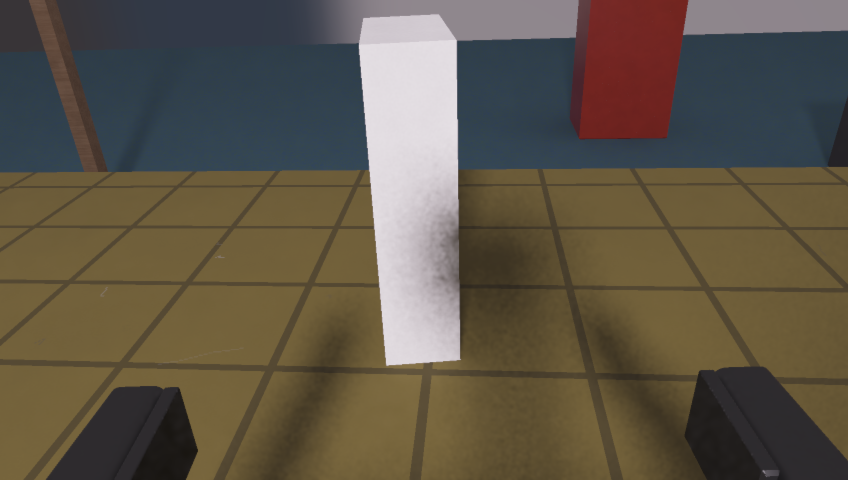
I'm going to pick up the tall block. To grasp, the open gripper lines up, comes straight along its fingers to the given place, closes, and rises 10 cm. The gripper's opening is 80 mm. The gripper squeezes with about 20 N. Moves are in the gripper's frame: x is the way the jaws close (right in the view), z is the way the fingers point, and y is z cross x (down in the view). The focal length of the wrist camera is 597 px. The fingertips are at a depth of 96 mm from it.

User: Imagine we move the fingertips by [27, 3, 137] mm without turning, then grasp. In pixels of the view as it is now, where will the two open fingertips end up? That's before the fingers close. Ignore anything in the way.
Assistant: [393, 149] and [613, 141]

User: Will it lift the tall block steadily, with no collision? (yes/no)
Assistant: no
